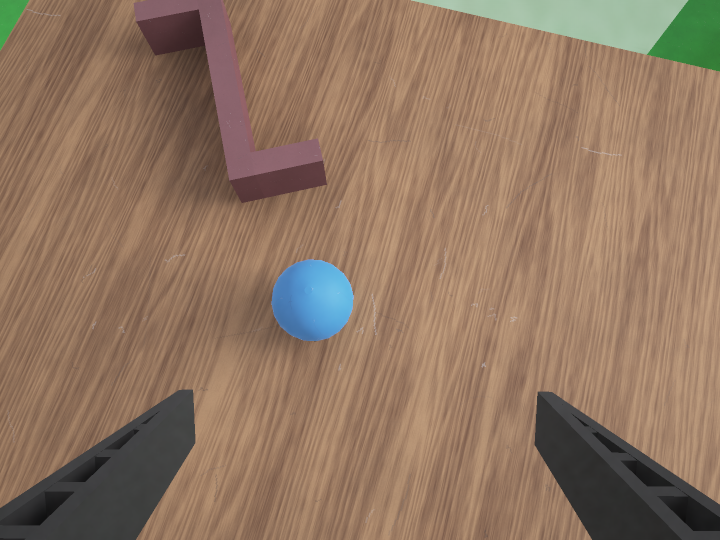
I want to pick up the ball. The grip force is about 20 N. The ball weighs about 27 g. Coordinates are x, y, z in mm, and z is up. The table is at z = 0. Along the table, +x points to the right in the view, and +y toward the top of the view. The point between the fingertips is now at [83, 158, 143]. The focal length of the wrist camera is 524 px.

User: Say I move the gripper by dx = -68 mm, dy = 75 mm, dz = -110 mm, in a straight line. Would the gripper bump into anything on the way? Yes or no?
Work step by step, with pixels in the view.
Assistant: Path of the gripper's tip: [364, 417] to [237, 274]
Height above the table: 143 mm to 33 mm
After 139 mm, a finger hits the ball at [338, 295].
Answer: Yes
